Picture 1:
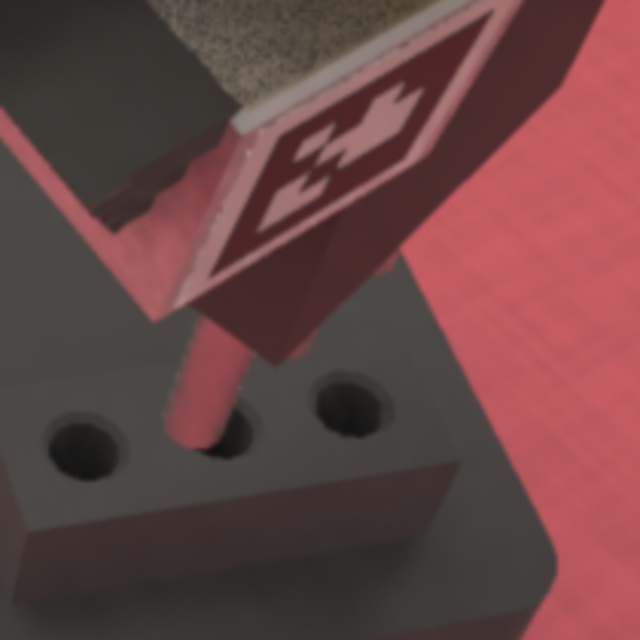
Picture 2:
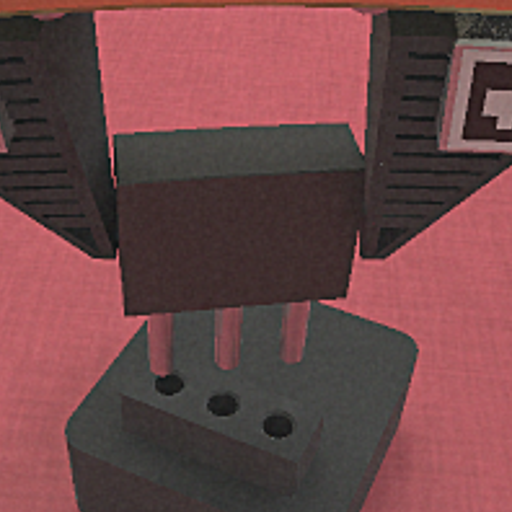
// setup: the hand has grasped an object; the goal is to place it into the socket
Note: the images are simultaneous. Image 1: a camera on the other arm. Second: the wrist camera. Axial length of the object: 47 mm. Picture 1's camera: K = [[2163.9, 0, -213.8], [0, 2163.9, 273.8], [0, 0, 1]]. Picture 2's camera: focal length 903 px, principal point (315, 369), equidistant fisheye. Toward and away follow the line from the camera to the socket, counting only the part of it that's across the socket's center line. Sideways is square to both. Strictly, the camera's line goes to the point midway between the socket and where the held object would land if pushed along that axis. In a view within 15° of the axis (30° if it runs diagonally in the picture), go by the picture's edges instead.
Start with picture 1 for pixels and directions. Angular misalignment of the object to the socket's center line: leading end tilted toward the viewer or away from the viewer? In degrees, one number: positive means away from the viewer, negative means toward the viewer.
1
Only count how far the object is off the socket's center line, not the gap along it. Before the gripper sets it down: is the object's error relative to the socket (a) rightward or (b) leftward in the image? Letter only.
a
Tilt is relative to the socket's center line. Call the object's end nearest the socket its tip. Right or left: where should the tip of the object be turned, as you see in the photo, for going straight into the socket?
right
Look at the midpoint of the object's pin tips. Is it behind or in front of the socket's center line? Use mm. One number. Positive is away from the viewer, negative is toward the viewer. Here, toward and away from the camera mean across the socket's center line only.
-0.9
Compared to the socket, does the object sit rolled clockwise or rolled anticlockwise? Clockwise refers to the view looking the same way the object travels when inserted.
Anticlockwise
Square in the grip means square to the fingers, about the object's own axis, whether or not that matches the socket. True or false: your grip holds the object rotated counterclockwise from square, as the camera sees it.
True
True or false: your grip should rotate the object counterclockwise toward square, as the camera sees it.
False
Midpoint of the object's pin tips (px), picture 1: (282, 334)
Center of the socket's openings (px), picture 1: (219, 425)
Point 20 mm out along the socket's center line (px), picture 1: (271, 275)
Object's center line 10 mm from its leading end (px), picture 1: (315, 256)
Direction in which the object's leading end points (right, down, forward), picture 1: [-0.06, 0.61, 0.79]
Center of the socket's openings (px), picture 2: (222, 402)
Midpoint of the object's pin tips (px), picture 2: (227, 360)
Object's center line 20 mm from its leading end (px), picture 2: (231, 280)
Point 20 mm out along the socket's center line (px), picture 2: (226, 330)
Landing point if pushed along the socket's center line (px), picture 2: (224, 412)
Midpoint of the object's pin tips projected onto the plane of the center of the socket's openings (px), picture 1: (244, 443)
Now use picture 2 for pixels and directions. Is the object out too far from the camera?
No
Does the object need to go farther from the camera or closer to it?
Farther from the camera, by 2.5 mm.
